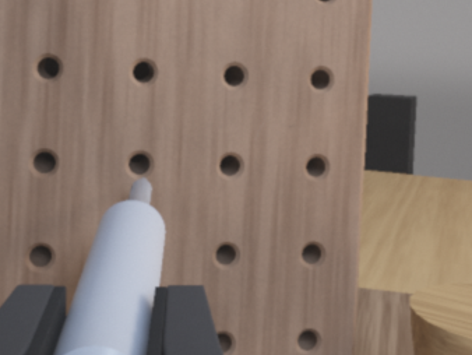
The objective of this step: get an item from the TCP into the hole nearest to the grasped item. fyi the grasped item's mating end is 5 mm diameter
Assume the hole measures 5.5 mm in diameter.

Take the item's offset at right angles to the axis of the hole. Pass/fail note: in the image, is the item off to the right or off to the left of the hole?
Off to the right

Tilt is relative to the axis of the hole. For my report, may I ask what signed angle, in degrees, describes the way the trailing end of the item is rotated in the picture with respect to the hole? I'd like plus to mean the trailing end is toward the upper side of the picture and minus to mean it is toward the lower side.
-9°

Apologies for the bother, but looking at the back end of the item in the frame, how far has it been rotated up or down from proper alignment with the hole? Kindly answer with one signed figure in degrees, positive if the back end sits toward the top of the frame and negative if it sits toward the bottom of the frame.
-9°

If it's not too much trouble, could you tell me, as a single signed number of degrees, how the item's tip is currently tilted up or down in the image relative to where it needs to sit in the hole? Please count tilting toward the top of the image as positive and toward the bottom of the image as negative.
+9°

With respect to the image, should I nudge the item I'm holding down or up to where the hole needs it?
up

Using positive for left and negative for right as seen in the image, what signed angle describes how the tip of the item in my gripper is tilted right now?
-7°

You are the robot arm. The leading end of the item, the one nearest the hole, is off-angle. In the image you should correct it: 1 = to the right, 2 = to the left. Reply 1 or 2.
2
